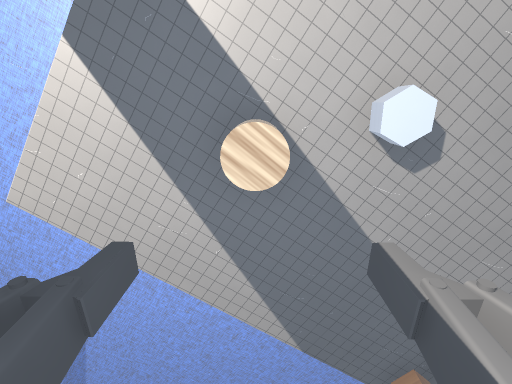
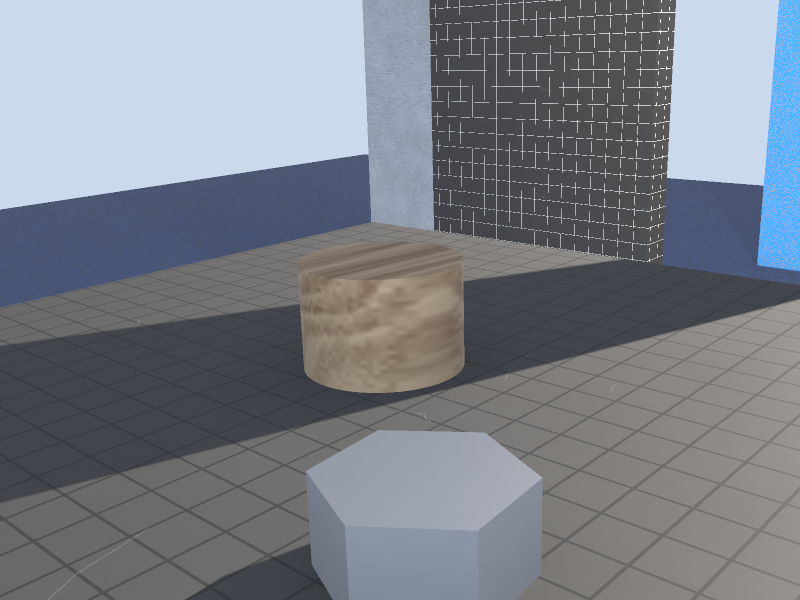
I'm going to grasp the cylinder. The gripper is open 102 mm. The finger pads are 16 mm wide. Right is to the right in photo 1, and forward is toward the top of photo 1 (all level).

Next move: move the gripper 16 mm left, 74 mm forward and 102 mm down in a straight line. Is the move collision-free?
Yes.
